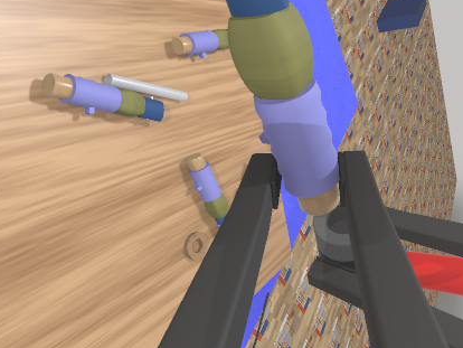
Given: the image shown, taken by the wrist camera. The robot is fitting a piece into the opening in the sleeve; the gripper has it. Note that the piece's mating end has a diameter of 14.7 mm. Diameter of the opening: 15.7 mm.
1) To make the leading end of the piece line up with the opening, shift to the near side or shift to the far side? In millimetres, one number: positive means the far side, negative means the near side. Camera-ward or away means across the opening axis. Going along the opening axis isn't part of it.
11.1
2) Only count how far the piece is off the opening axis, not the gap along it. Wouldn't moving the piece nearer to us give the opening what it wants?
No
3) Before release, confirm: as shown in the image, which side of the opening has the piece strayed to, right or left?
Left
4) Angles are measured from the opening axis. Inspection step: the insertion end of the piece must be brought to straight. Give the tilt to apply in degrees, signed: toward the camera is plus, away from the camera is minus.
-9°
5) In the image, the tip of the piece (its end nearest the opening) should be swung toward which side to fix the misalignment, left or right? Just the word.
left
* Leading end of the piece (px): (320, 201)
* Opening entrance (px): (343, 218)
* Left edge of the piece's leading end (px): (301, 205)
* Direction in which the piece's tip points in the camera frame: [0.21, 0.77, 0.61]
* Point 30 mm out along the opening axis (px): (338, 169)
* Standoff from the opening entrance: 26.5 mm
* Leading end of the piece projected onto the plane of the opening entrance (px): (327, 243)
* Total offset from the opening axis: 13.7 mm
